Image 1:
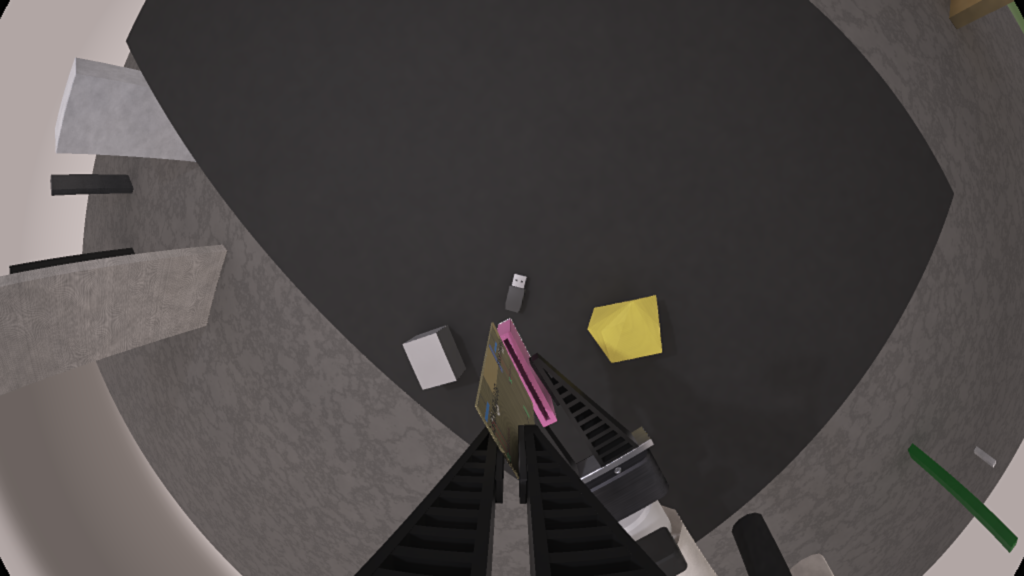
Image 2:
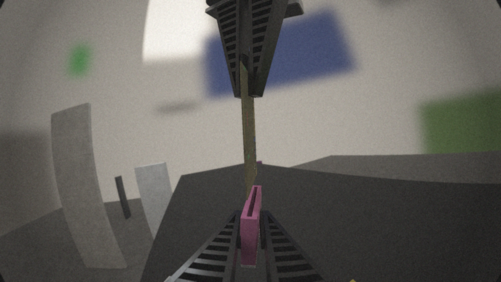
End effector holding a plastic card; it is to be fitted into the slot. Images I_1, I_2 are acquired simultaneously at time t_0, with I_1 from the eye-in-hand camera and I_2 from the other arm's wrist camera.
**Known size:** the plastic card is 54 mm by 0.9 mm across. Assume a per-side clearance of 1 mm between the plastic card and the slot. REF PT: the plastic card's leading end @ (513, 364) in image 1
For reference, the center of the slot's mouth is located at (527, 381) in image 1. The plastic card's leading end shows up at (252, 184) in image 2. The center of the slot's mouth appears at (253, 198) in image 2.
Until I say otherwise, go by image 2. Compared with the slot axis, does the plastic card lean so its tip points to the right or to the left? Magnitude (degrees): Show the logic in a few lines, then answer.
Tip at (252, 184)
50 mm back along its center line: (249, 120)
If it were straight, that would be at (253, 120)
The difference has a component of 3.6 px to the left
At about 1.35 px/mm, that's 3.6 / 1.35 = 2.7 mm
Its tail end leans asin(2.7 / 50) = 3° that way, so its tip points to the right
Answer: Right, 3°

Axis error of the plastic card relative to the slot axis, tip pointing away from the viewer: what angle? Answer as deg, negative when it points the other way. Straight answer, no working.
5

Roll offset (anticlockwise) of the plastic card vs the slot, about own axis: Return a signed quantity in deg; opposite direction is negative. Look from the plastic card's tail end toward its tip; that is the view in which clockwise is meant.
-3

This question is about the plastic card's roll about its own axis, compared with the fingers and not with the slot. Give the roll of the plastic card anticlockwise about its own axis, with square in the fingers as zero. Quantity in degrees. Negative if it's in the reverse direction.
24

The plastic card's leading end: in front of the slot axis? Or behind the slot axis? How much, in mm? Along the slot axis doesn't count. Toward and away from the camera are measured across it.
Behind, 14.8 mm

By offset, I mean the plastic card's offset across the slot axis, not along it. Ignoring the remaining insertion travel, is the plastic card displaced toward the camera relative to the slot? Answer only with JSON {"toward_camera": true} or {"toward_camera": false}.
{"toward_camera": false}

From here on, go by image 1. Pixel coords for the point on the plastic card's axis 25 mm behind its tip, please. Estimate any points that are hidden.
(513, 386)

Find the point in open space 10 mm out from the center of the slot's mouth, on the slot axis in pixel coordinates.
(528, 388)

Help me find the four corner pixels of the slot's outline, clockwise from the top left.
(503, 340), (507, 338), (550, 419), (546, 421)

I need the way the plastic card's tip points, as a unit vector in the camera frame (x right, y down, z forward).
[0.01, -0.21, 0.98]

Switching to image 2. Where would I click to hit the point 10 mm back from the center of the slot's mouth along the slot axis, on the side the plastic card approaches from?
(253, 185)

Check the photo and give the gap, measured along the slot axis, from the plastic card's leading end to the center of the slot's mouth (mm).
5.8 mm

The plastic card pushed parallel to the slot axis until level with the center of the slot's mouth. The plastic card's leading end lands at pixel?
(252, 191)

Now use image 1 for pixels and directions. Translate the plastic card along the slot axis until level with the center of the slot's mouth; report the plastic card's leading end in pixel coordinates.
(513, 361)

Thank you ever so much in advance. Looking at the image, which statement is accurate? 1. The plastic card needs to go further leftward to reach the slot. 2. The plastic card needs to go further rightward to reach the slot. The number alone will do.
2

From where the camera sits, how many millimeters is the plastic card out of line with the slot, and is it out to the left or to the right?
7.5 mm, to the left
